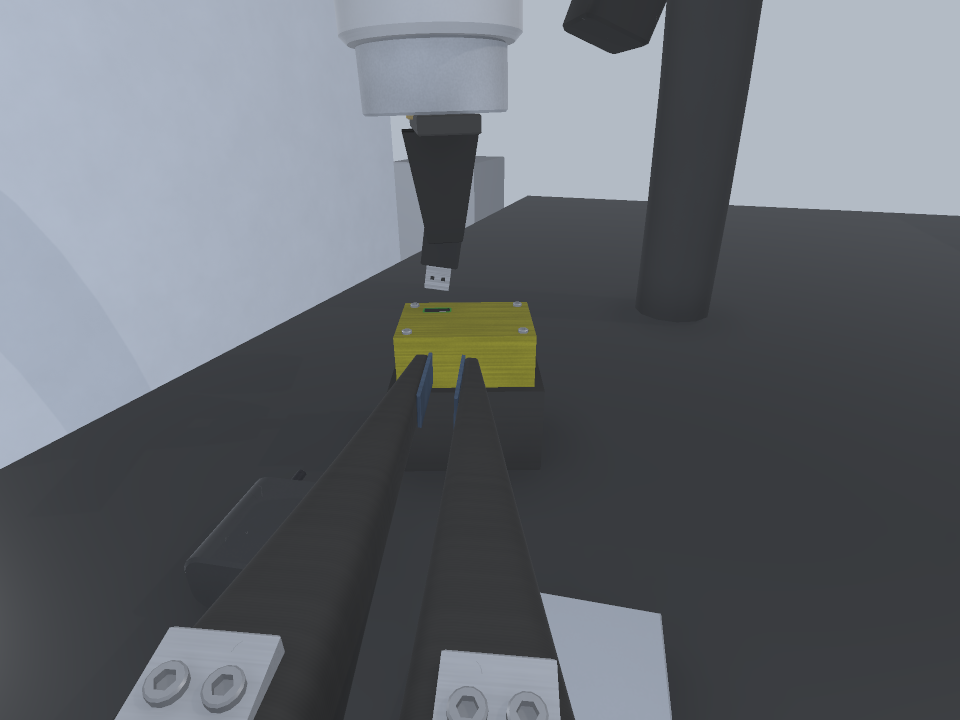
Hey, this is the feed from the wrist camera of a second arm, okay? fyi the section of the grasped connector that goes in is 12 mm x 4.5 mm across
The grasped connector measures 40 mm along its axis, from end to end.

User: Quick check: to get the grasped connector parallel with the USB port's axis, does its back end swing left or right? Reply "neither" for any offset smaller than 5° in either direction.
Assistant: Left
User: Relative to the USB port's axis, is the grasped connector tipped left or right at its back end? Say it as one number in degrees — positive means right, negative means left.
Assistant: 9
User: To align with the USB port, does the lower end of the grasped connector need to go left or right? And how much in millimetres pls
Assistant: 0 mm
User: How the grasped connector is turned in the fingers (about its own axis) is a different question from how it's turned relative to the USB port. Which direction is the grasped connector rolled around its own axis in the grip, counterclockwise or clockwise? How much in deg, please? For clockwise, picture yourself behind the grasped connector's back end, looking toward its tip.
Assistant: Clockwise, 5°
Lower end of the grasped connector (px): (436, 288)
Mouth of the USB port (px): (437, 310)
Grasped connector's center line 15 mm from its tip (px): (440, 258)
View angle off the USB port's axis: 70°
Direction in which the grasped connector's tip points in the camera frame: [-0.15, 0.89, 0.42]
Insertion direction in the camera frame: [0.01, 0.90, 0.43]
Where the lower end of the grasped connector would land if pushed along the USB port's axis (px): (437, 310)
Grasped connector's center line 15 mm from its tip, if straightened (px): (435, 258)
